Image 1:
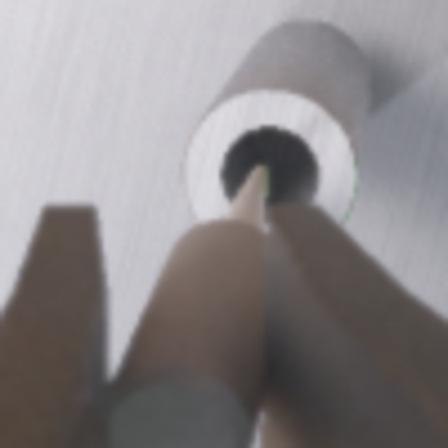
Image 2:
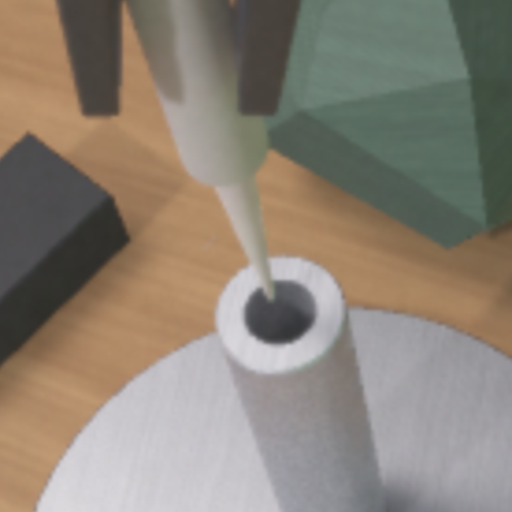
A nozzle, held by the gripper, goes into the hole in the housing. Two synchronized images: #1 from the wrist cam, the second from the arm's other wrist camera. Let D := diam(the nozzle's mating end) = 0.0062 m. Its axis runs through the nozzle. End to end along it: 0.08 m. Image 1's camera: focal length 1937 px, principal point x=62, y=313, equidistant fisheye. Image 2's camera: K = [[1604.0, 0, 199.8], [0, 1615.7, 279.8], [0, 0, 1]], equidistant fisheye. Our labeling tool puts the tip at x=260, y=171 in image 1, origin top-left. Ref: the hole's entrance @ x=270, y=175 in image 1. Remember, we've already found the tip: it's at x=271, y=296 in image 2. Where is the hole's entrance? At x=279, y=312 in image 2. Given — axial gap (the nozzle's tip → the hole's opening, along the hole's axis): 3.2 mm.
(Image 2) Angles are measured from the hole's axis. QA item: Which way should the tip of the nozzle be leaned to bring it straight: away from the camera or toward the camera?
The tip should be leaned 3° toward the camera.
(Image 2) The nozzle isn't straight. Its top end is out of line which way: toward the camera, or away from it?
toward
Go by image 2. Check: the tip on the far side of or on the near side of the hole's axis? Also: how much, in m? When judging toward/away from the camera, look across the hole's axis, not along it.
Far side, 0.0011 m
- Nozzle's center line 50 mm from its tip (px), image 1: x=215, y=311
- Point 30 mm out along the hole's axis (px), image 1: x=247, y=231
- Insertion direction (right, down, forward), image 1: [0.17, -0.24, 0.95]
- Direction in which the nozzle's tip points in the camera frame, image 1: [0.17, -0.30, 0.94]
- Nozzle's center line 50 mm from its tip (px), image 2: x=211, y=105
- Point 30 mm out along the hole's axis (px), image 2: x=247, y=198
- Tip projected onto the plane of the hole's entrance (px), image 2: x=274, y=307
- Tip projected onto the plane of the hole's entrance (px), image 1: x=262, y=166
